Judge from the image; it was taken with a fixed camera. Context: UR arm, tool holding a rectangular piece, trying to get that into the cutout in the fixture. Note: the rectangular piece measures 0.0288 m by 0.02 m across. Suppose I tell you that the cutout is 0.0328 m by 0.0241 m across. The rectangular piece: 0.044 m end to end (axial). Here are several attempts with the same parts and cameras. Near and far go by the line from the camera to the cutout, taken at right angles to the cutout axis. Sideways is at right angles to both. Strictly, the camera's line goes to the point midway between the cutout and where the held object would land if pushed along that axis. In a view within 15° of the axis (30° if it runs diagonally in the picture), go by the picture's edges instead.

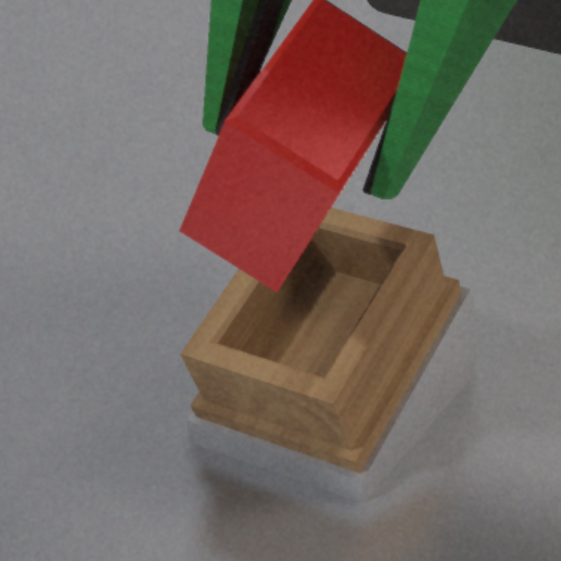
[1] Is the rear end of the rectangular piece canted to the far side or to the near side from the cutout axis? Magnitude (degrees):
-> Near side, 25 degrees

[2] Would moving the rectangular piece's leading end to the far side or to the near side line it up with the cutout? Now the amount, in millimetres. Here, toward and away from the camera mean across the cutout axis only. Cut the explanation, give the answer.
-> Far side, 1 mm

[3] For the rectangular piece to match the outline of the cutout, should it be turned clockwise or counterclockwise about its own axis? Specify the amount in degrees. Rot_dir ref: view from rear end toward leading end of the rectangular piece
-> 0 degrees

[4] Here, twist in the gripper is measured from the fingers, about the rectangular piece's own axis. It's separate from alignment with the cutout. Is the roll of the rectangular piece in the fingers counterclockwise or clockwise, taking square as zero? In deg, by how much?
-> 0 degrees

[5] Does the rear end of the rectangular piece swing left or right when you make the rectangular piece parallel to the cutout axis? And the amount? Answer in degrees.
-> Left, 21 degrees

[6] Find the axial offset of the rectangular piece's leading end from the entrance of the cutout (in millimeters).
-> 29 mm

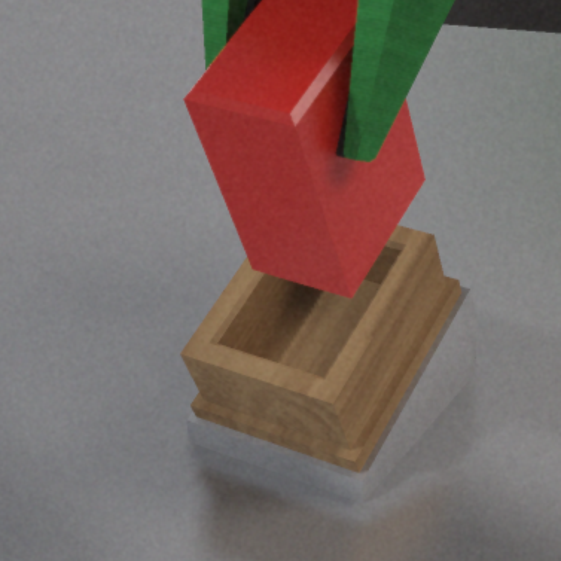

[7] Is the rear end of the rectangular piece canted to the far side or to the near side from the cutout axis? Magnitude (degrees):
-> 0 degrees

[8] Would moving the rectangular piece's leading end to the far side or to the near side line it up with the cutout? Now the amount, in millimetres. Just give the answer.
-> Far side, 11 mm

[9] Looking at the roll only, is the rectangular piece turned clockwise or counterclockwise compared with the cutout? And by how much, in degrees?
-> 0 degrees

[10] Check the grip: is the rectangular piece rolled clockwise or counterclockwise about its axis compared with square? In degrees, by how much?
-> 0 degrees

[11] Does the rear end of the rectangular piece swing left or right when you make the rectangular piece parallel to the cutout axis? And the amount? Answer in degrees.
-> 0 degrees

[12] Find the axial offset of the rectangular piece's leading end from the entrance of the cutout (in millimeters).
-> 26 mm

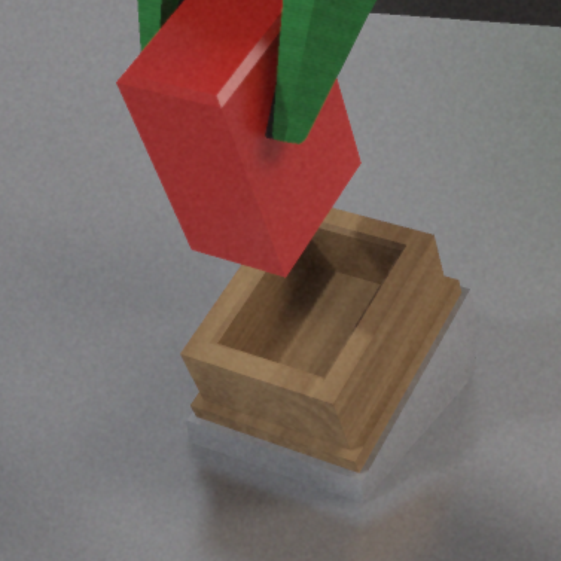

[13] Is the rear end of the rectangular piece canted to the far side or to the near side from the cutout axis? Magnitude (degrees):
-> 0 degrees

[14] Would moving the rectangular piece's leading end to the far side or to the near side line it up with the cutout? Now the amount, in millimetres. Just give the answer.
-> 0 mm

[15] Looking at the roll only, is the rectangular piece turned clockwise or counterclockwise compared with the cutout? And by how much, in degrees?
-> 0 degrees

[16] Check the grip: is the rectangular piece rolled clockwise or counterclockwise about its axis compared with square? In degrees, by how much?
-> 0 degrees

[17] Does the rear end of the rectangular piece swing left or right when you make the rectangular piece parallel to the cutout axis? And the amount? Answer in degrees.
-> 0 degrees

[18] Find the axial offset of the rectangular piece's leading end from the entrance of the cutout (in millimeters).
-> 25 mm

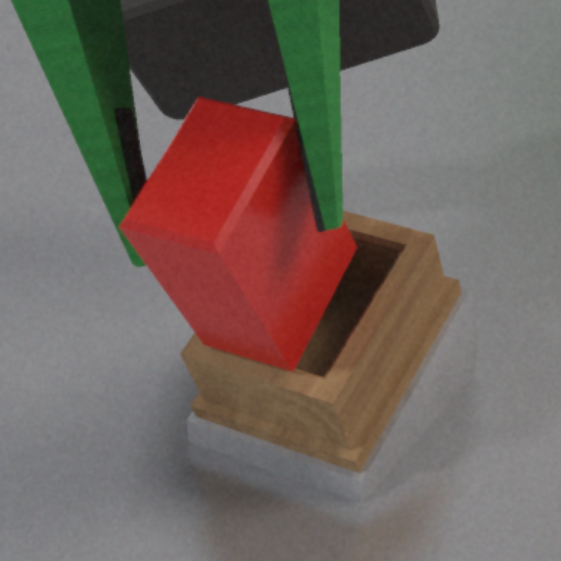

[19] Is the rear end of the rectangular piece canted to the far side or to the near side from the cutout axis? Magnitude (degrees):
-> Near side, 6 degrees

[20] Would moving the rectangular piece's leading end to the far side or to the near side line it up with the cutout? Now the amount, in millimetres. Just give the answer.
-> Far side, 1 mm

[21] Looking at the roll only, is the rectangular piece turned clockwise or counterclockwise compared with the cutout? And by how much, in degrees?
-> Counterclockwise, 1 degree

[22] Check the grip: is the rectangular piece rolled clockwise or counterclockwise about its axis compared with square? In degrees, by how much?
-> Clockwise, 30 degrees

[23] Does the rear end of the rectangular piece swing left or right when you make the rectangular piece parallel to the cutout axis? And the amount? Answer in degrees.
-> Right, 5 degrees

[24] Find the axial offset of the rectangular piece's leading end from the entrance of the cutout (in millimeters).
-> 2 mm

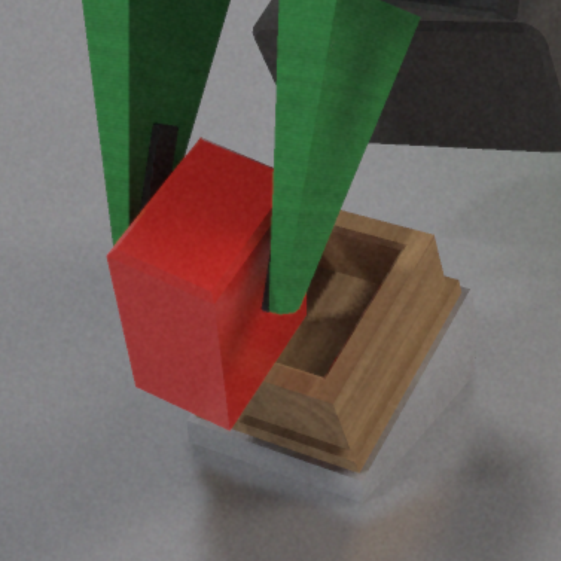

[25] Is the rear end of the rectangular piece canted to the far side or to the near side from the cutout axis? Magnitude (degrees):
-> Near side, 9 degrees

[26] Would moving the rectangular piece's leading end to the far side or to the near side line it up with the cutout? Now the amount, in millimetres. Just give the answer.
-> Far side, 8 mm

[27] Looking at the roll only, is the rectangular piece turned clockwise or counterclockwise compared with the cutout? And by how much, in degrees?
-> 0 degrees

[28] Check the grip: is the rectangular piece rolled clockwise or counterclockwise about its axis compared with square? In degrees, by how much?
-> Clockwise, 5 degrees

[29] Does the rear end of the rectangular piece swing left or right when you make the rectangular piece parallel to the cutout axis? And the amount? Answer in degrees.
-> Left, 10 degrees

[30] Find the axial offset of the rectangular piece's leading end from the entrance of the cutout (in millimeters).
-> 3 mm

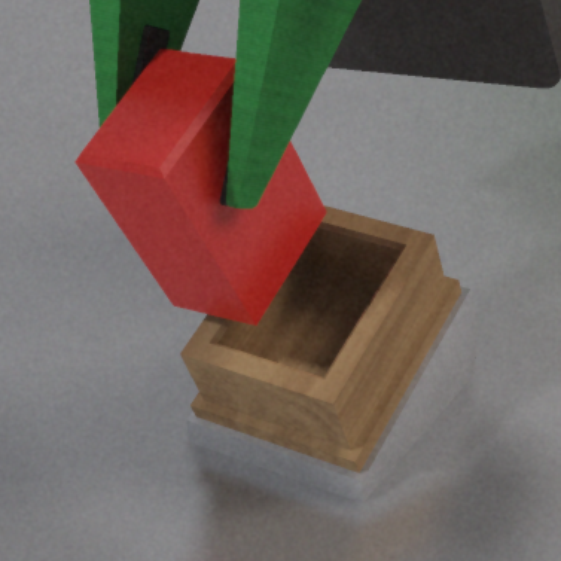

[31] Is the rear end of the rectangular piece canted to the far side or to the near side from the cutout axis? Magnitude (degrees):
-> Far side, 3 degrees

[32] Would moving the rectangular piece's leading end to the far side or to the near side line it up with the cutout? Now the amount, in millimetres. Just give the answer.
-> Near side, 8 mm

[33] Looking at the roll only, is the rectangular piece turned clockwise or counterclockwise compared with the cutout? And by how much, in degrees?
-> 0 degrees

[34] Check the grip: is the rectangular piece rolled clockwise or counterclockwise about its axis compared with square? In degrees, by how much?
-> 0 degrees

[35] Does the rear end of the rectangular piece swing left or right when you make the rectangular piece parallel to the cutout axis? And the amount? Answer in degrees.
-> Right, 6 degrees

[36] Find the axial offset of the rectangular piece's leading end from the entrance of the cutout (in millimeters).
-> 6 mm
